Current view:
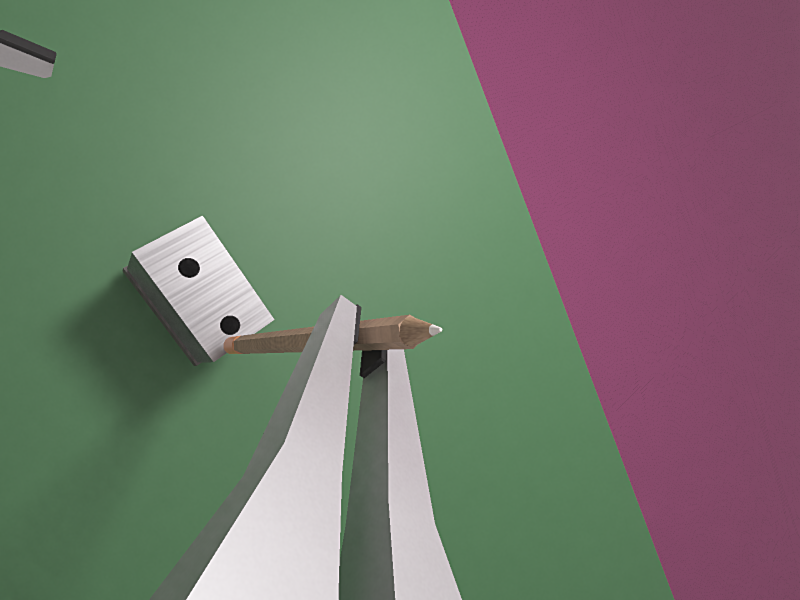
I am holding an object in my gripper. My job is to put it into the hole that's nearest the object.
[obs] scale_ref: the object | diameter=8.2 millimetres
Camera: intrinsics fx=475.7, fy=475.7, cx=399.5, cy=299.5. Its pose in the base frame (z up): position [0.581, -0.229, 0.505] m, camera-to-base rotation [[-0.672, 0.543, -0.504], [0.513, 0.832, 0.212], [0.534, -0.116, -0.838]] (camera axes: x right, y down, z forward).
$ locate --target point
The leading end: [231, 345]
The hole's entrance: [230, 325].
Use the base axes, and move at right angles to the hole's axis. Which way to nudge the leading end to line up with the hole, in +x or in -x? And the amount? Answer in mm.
-x, 6 mm
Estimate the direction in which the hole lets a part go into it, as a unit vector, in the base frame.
[0.00, 0.00, -1.00]
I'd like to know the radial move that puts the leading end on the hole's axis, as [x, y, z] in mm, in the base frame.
[-6.3, -7.8, 0.0]
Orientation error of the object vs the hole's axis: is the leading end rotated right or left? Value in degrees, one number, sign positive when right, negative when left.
-4
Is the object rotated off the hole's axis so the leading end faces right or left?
left
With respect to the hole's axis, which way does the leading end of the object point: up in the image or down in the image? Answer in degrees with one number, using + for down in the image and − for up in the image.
-1
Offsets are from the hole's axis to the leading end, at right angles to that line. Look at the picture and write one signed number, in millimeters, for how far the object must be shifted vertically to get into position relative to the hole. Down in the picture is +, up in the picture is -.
-10 mm
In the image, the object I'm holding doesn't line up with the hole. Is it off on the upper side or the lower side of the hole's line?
lower
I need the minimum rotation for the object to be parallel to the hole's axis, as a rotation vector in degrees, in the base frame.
[3, 3, 0]
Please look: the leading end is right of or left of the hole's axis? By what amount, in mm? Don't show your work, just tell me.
0 mm
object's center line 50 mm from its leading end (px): [271, 342]
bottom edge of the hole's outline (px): [229, 335]
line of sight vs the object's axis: 17°
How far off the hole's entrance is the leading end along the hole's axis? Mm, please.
Unclear from nearly end-on: probably 0 to 20 mm. A side view would help.
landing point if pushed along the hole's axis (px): [228, 345]
